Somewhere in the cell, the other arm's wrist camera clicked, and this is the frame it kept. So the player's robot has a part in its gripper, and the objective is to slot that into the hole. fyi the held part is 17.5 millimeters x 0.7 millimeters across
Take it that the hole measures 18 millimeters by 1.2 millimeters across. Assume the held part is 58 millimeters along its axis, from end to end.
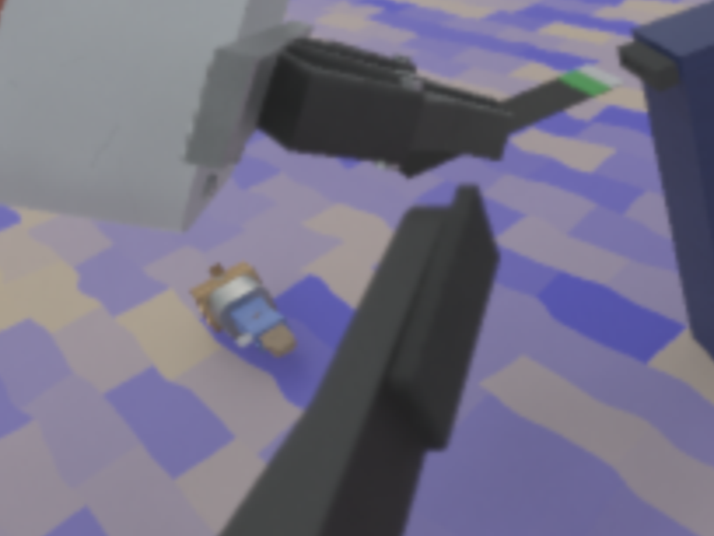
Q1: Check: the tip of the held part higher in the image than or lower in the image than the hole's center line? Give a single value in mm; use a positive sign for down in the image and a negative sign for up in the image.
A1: -1.7

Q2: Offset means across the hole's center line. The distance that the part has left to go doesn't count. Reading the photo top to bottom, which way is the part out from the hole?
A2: Toward the top

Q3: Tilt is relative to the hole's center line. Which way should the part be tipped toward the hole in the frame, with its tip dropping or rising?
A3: dropping

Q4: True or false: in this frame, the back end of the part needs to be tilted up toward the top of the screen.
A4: True

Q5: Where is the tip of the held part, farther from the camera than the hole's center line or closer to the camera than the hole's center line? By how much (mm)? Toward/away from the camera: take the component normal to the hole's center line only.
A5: Can't tell exactly from this view: probably between 6.0 mm closer and 6.0 mm farther. A closer look or another angle would help.

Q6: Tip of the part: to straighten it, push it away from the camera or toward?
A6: Toward

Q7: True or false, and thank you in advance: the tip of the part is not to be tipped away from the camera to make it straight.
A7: True

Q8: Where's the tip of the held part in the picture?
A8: (606, 73)

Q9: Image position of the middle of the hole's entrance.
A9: (637, 68)

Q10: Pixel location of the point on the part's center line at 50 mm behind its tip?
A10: (427, 150)

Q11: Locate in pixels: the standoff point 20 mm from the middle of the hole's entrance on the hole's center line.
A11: (569, 94)

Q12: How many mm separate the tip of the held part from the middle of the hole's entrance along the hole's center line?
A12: 8.5 mm

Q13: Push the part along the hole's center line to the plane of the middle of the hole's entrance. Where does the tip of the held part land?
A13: (634, 63)

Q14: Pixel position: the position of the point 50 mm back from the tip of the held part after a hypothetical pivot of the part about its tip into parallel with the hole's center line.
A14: (418, 144)
